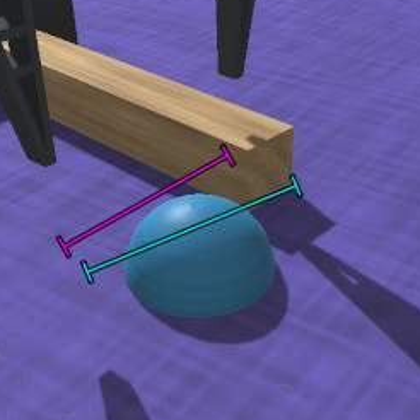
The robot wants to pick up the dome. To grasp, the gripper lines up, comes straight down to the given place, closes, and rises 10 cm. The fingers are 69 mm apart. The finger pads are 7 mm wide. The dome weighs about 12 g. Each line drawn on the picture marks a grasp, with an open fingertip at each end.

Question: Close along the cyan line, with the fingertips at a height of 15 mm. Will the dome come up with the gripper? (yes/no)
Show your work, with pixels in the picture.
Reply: Open fingertips: [87, 272] and [296, 185]
Way in: clear.
The fingers overlap it by 6 mm from their tips.
They meet a corner or a slope.
That's too steep for friction to hold.
Answer: no
